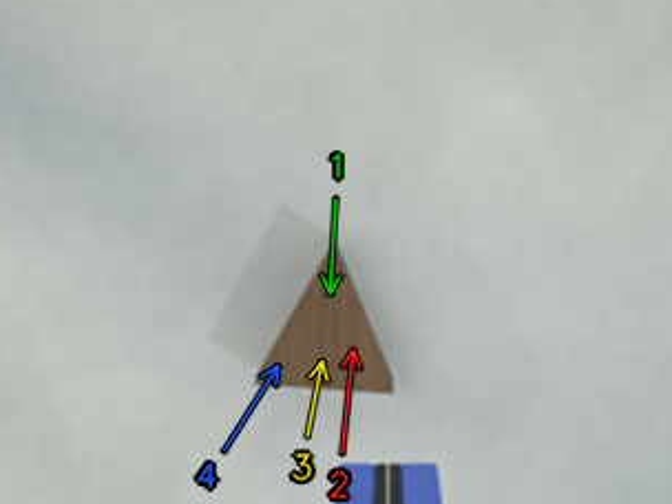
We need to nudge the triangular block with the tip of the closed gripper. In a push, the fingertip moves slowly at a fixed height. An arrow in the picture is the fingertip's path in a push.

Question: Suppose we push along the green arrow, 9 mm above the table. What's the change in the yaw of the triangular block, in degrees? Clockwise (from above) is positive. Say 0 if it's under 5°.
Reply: 0
